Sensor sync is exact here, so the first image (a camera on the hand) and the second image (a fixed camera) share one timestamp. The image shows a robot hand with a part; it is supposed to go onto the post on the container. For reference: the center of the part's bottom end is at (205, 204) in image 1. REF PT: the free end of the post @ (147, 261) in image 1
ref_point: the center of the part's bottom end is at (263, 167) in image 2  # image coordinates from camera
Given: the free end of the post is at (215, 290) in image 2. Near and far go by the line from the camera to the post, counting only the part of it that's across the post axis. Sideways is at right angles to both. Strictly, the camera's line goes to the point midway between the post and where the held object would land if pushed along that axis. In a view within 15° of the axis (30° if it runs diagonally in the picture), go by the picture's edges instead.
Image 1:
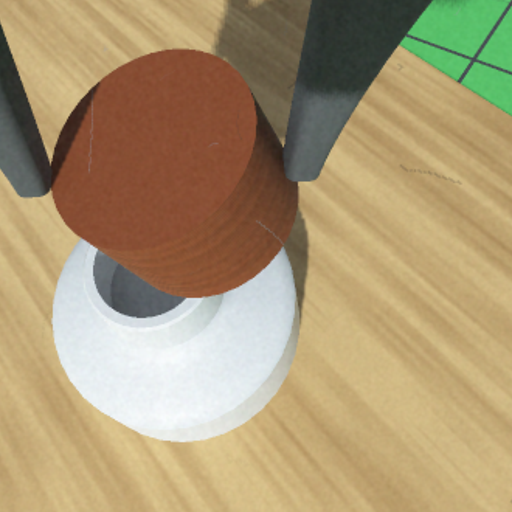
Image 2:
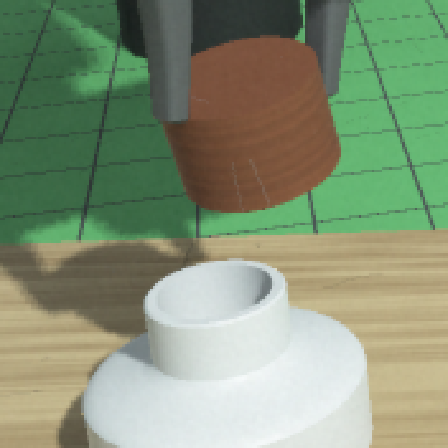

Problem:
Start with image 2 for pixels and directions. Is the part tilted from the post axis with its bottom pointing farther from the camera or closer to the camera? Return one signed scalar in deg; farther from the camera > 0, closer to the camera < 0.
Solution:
8
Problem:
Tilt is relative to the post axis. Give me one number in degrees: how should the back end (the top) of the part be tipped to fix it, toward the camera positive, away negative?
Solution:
-8°
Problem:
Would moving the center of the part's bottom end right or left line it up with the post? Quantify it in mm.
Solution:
Left, 12.6 mm
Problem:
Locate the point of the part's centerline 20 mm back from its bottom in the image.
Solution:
(238, 84)
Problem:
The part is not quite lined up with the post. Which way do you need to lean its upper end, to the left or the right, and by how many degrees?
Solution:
To the right, 8°
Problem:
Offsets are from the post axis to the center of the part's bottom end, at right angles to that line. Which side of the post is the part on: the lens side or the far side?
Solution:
the far side
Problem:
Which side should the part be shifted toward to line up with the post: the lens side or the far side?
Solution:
the lens side
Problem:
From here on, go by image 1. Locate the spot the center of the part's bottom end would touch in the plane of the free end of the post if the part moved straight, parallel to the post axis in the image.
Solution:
(224, 254)
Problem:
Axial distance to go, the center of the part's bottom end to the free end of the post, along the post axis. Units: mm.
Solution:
21.5 mm
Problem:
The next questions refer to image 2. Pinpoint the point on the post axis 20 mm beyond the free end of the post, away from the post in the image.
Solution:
(202, 200)
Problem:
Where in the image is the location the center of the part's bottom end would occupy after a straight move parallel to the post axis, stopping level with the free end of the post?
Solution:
(275, 260)
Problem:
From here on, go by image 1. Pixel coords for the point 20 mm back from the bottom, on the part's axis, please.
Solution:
(152, 147)
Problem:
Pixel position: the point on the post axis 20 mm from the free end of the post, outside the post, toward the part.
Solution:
(118, 218)
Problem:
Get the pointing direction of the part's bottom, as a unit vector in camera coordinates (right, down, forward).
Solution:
[0.40, 0.47, 0.79]
